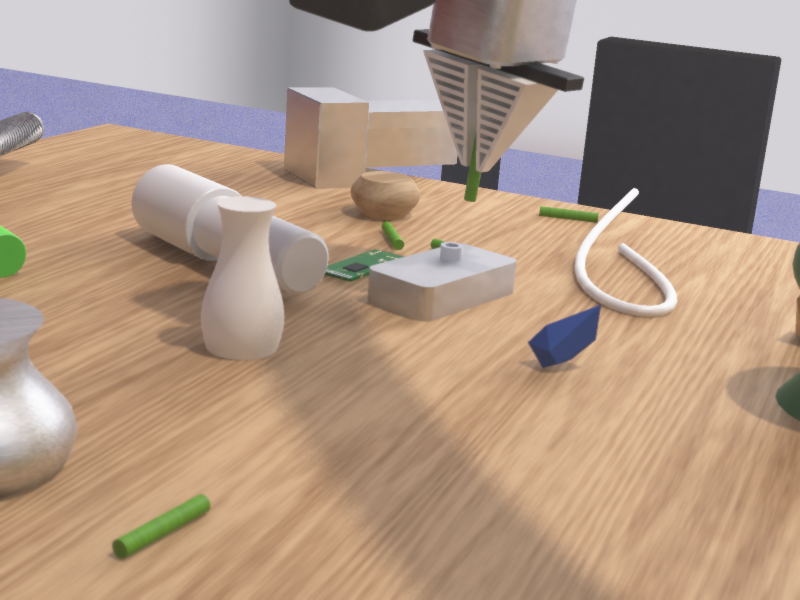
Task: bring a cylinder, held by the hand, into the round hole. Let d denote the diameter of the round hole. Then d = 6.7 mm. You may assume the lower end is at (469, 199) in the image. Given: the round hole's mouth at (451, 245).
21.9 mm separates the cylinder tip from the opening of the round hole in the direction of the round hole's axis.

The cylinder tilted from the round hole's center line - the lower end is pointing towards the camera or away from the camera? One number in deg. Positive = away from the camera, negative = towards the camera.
+3.4
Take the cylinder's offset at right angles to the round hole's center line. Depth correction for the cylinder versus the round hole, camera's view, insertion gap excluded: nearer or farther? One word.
nearer
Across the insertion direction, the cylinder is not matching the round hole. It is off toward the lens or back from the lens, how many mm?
Back from the lens, 4.1 mm.
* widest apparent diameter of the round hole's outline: 14 px
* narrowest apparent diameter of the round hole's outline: 4 px
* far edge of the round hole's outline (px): (452, 243)
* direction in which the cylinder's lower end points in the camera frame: [-0.15, 0.91, 0.38]
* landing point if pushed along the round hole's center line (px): (465, 244)
